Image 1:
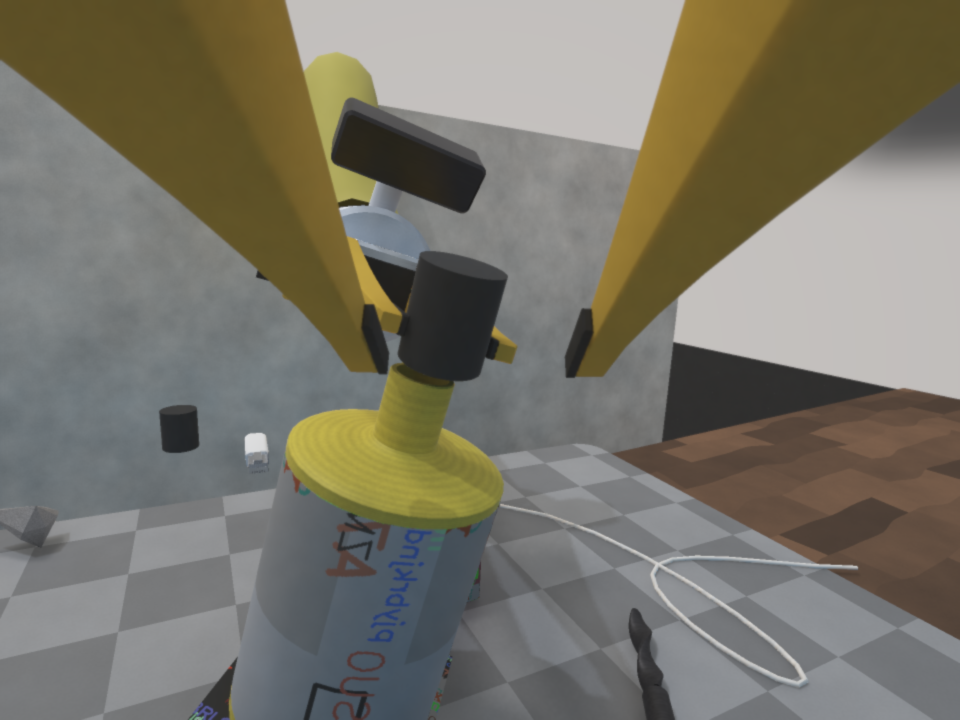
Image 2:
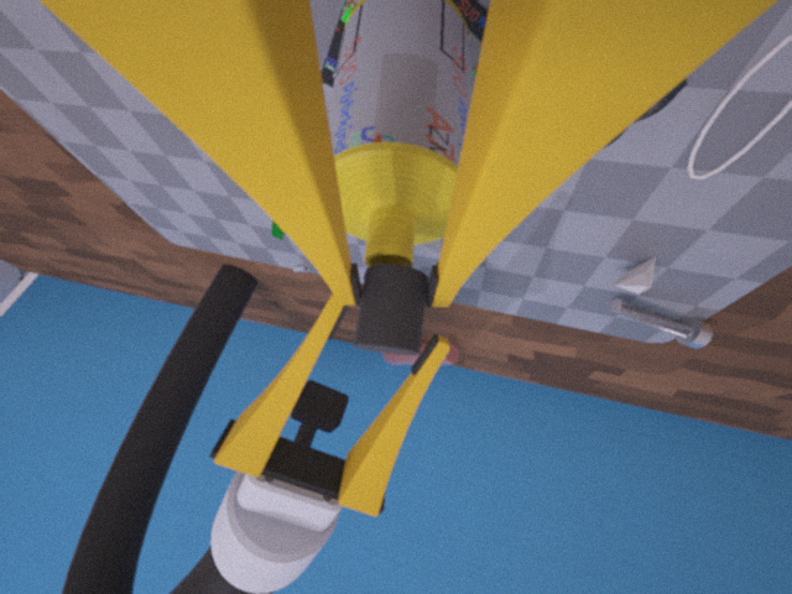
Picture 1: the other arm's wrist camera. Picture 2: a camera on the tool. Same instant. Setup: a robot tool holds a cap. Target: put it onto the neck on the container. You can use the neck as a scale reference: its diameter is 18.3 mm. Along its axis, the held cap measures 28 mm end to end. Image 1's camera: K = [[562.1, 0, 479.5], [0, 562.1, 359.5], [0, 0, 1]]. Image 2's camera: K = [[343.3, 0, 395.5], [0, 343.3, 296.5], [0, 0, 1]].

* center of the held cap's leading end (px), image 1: (439, 362)
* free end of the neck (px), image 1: (423, 374)
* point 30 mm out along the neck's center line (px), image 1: (453, 268)
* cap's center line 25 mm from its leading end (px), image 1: (461, 275)
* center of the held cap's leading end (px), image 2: (397, 275)
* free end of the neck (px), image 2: (388, 264)
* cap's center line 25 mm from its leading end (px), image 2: (387, 342)
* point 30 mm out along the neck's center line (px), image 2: (381, 342)
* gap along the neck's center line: 4 mm
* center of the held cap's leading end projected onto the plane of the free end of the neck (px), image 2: (397, 264)
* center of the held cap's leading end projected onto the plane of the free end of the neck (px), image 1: (435, 376)

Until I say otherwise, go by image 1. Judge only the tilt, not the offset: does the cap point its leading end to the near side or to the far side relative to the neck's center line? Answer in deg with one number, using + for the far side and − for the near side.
6

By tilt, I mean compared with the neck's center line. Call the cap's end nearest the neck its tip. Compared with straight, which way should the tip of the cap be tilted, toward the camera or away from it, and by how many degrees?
Toward the camera, 6°

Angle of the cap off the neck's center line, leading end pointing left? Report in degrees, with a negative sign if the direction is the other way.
-2

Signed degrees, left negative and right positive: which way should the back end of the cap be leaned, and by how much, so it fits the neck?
+2°

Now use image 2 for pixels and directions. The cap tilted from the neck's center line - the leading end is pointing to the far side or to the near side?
near side
